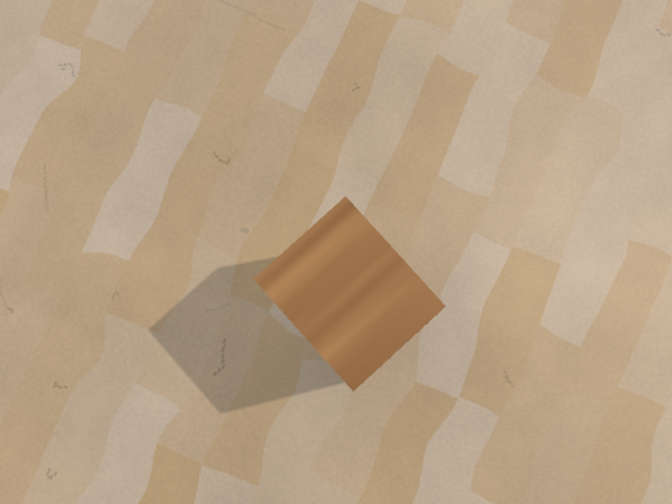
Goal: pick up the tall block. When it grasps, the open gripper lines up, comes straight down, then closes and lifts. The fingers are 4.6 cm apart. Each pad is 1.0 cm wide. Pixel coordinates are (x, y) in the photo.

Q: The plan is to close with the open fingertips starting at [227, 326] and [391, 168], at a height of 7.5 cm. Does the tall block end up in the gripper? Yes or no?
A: Yes
